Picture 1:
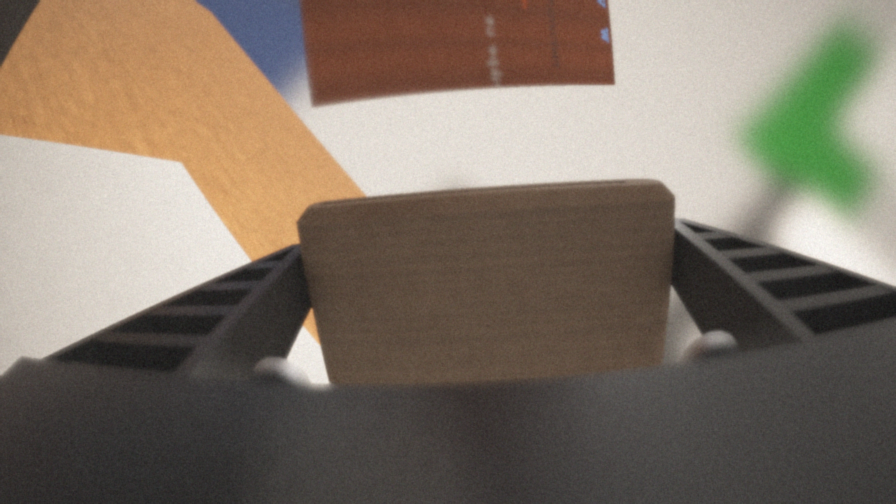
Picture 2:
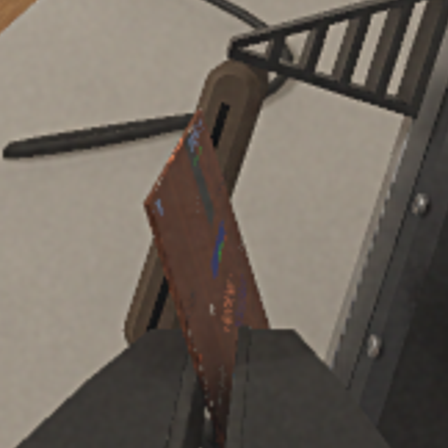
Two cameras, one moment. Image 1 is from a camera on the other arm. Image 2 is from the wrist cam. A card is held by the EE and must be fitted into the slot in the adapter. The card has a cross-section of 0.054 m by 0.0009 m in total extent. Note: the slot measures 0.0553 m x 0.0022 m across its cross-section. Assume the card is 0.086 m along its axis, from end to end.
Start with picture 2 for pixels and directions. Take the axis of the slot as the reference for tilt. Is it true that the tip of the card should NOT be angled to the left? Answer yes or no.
yes

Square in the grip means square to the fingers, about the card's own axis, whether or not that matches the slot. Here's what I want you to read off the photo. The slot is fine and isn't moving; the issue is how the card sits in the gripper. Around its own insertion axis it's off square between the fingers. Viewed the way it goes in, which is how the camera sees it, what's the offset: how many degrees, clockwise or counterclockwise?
18.1 degrees counterclockwise

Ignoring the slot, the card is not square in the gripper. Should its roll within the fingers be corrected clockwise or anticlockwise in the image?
Clockwise

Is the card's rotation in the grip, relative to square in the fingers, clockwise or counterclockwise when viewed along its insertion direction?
Counterclockwise

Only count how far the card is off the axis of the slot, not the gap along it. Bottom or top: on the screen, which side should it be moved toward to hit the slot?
bottom

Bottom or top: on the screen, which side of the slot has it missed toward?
top

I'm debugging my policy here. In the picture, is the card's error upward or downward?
Upward

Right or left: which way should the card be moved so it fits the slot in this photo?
left

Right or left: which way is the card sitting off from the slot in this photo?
right

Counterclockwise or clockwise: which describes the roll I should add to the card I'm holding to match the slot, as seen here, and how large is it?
Clockwise, 35.8°.
